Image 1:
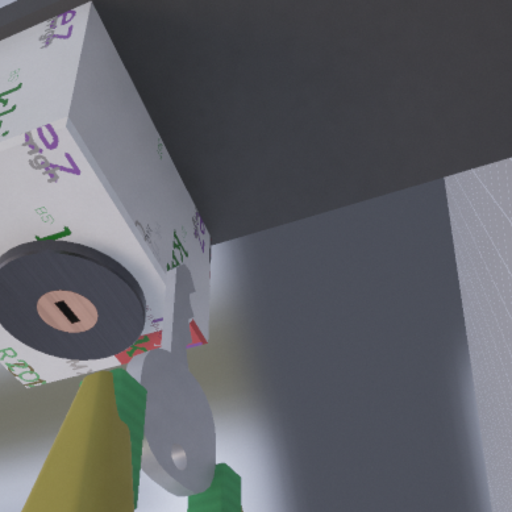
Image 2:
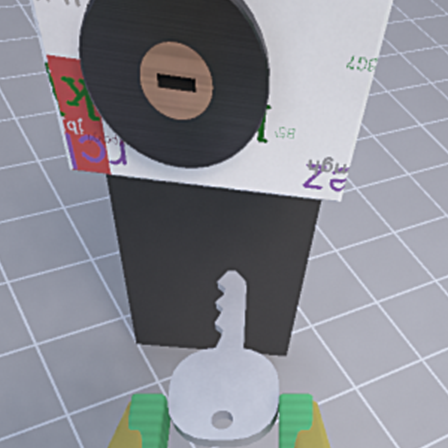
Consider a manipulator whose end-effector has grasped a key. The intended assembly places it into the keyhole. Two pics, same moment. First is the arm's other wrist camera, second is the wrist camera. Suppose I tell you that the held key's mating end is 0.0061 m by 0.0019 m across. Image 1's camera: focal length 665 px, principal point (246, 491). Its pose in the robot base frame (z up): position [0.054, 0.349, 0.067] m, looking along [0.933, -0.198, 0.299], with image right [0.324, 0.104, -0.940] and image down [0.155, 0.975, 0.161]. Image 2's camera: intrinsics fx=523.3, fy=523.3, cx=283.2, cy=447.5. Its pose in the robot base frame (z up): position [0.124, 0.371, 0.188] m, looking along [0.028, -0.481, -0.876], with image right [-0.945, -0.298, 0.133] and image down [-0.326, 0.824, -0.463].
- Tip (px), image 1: (182, 269)
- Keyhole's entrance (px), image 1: (67, 312)
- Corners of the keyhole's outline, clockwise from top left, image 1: (53, 302), (63, 299), (81, 321), (71, 323)
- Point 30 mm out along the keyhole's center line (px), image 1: (47, 435)
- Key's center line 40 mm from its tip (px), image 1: (169, 475)
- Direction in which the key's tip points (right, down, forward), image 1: [0.00, -0.88, 0.47]
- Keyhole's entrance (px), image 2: (176, 82)
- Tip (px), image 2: (232, 274)
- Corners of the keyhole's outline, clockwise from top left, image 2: (156, 72), (195, 78), (196, 92), (157, 87)
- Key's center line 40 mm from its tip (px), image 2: (222, 436)
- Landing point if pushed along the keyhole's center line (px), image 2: (234, 240)
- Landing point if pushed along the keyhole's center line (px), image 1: (185, 225)
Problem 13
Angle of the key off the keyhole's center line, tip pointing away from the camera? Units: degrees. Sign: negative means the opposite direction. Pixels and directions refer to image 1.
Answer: -0.2
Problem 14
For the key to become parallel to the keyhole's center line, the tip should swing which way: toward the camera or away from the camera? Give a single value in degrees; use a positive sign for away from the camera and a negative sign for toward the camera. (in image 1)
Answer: 0.2
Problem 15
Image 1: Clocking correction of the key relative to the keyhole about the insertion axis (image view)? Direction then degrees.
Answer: CW 7.7 deg
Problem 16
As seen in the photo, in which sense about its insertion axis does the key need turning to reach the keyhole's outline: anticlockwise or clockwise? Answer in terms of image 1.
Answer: clockwise
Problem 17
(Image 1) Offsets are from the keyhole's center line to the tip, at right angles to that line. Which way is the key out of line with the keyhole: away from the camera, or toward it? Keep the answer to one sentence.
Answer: It is out of line toward the camera.
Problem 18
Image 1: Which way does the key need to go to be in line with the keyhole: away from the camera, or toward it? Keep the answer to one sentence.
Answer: It needs to go away from the camera.
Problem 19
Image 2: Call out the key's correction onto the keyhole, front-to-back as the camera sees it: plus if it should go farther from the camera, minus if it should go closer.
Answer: -30.4 mm
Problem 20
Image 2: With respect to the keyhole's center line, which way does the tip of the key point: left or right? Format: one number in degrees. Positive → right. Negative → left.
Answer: 0.1
